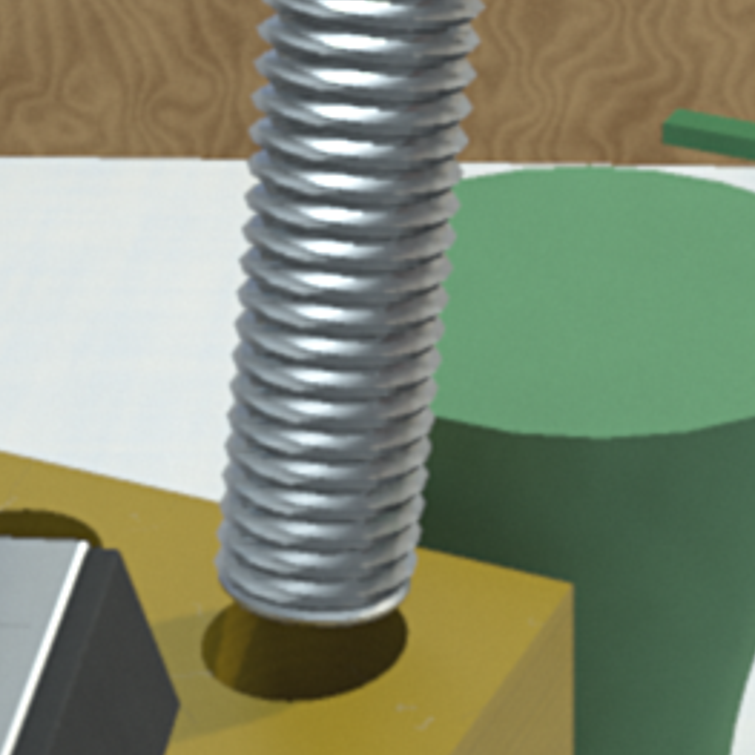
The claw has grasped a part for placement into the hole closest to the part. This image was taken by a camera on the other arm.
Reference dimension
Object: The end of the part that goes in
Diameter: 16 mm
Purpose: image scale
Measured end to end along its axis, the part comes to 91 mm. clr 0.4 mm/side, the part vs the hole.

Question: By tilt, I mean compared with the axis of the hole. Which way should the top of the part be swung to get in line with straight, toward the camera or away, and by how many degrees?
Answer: Toward the camera, 6°
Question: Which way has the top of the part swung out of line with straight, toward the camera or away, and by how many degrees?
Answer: Away from the camera, 6°
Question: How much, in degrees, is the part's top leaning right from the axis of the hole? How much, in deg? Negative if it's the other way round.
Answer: 9
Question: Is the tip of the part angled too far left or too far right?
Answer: Too far left
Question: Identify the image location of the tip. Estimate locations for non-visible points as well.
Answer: (314, 582)
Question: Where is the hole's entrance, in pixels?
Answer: (305, 638)
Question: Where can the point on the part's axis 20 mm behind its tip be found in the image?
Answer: (337, 356)
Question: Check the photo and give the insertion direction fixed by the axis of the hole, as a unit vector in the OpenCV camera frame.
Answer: [-0.05, 0.86, 0.51]
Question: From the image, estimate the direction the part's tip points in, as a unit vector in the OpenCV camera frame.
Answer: [-0.17, 0.91, 0.38]
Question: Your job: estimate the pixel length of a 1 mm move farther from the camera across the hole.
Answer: 7.2
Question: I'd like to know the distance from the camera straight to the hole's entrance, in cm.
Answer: 17.7 cm
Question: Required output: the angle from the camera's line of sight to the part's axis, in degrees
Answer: 61
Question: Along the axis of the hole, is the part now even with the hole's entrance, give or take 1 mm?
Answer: no
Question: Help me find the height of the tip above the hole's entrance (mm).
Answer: 5.9
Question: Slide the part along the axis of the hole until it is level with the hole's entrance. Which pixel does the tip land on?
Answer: (319, 640)
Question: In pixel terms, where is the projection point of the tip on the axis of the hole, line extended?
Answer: (300, 580)
